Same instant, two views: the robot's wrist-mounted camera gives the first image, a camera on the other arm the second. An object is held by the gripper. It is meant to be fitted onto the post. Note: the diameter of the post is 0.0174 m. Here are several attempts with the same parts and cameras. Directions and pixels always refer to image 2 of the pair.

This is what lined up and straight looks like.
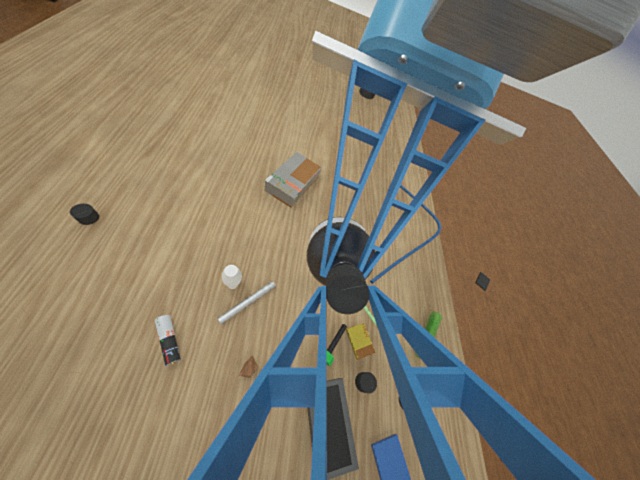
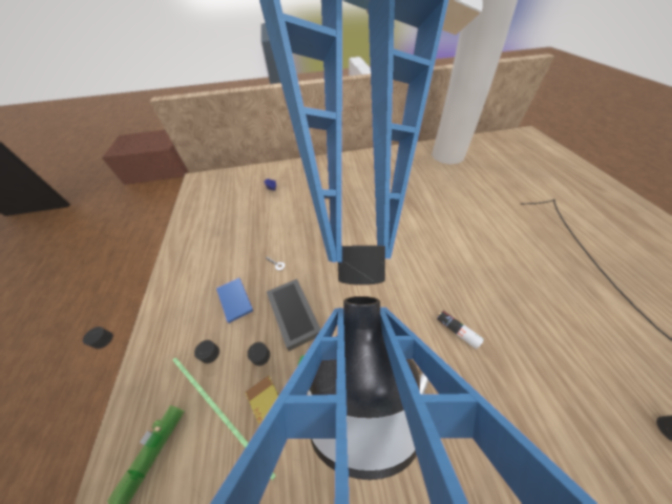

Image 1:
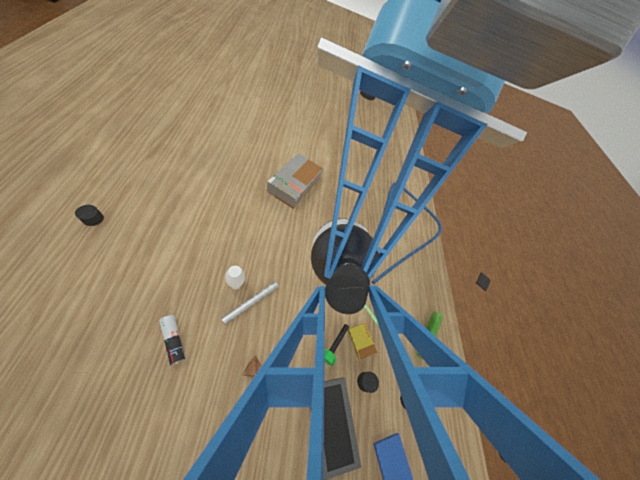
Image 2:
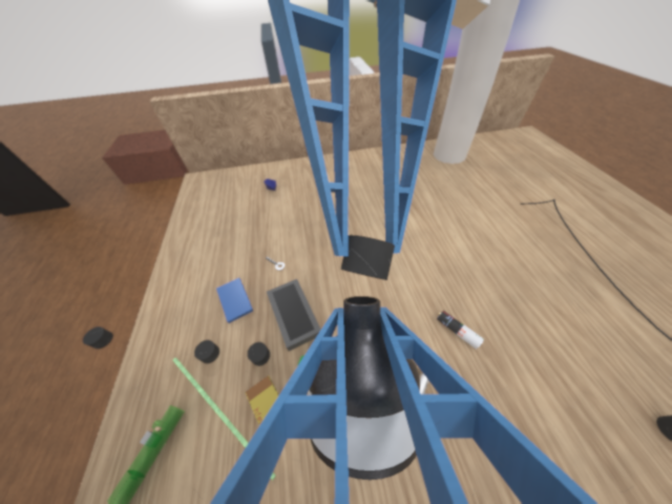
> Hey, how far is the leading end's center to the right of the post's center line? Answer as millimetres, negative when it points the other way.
+1.0
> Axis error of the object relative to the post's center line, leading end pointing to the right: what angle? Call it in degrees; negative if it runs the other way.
-13
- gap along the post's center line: 12.2 mm

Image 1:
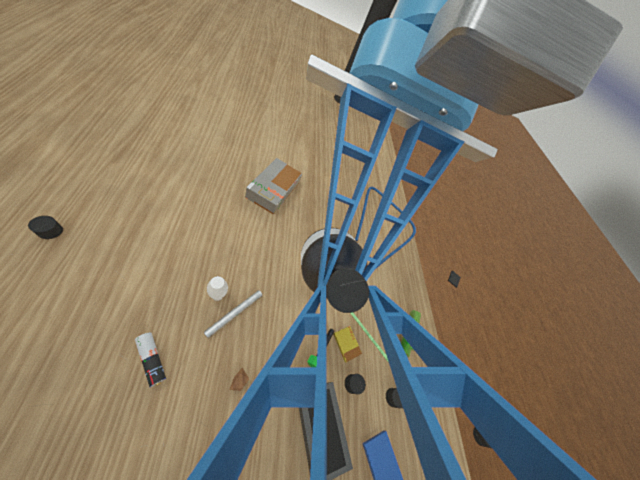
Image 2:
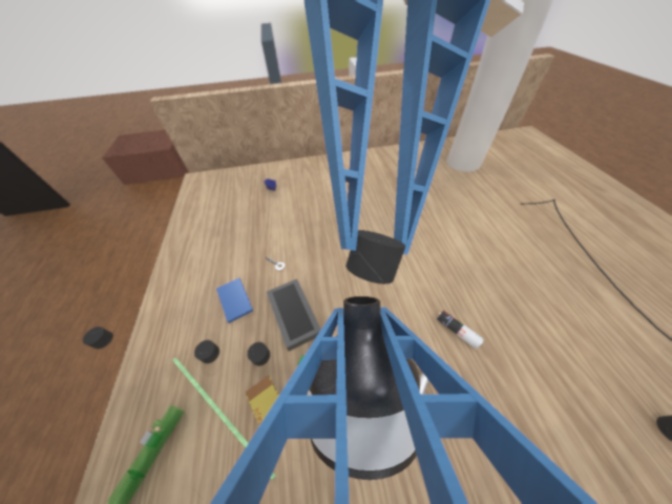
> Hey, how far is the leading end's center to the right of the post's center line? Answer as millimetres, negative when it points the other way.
+3.6
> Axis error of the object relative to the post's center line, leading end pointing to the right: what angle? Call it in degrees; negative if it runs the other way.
-17
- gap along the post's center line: 13.8 mm

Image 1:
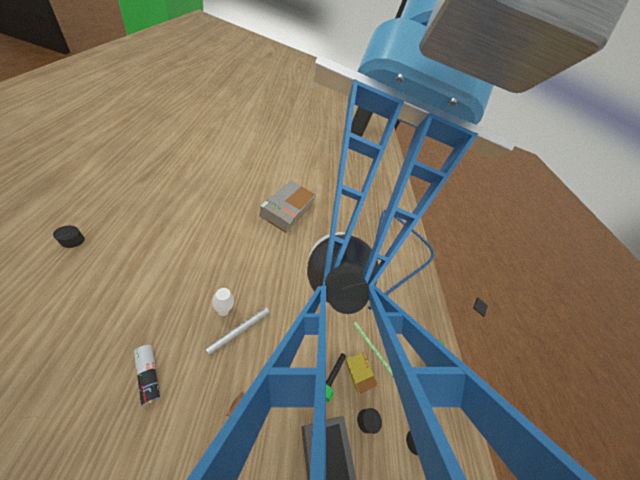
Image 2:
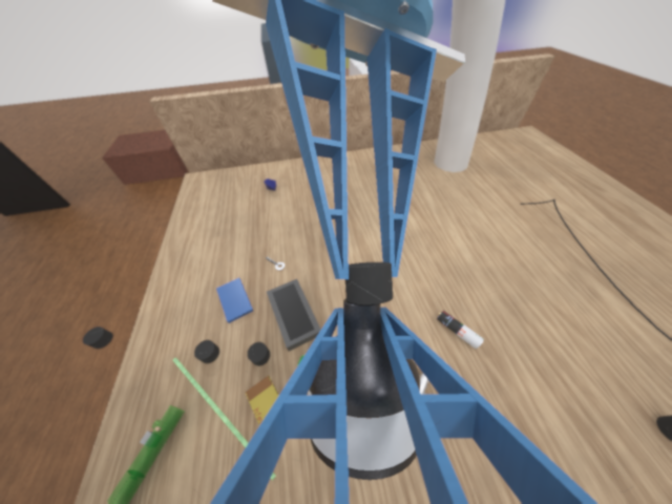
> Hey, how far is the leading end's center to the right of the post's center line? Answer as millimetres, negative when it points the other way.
+3.6
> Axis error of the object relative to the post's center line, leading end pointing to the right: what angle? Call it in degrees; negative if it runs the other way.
+3
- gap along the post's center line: 0.6 mm
